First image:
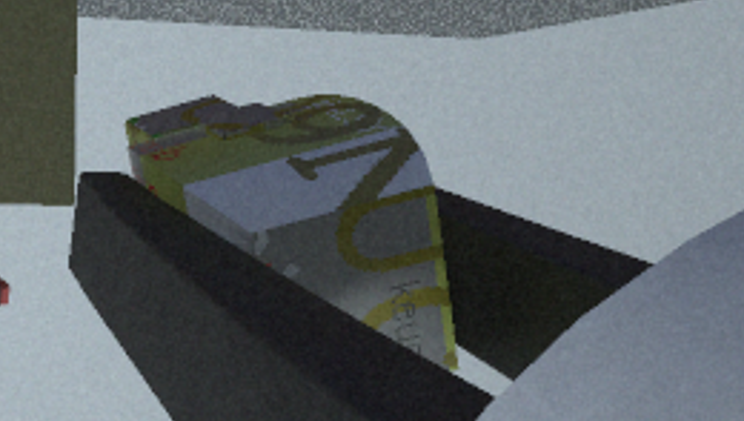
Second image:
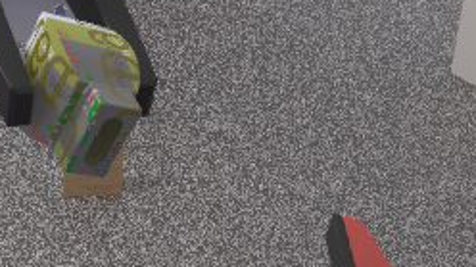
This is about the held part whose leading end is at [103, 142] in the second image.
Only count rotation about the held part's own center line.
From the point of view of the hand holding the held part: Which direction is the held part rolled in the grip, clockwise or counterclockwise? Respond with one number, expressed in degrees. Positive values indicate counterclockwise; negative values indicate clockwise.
18

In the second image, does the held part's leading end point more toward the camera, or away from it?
toward

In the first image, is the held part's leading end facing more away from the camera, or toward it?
away

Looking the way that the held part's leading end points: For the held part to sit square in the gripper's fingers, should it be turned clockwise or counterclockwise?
clockwise
